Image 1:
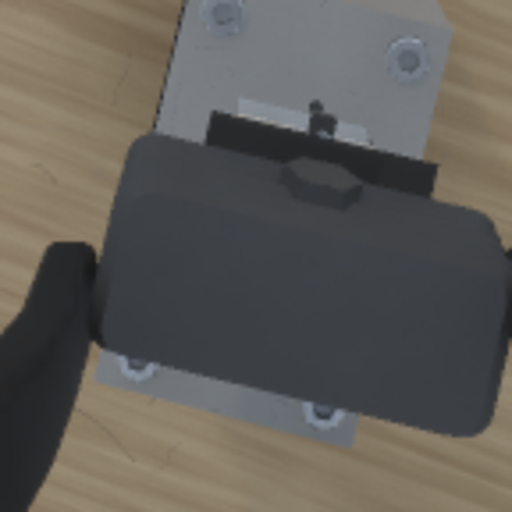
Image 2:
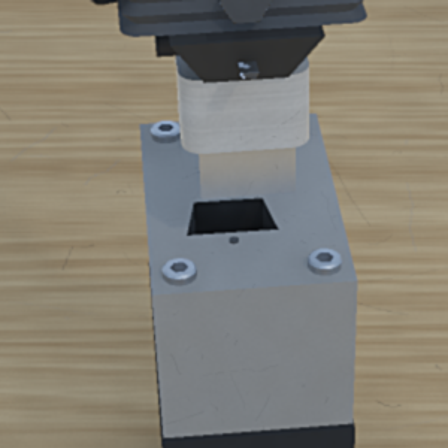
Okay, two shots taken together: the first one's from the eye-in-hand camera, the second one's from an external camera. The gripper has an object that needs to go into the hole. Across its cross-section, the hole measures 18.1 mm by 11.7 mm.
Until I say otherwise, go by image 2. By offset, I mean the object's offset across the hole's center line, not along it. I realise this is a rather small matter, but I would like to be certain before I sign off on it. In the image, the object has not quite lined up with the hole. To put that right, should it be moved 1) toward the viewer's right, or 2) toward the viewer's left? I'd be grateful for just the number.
2

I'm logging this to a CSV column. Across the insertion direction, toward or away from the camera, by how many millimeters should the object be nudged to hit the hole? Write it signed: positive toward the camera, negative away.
-4.6
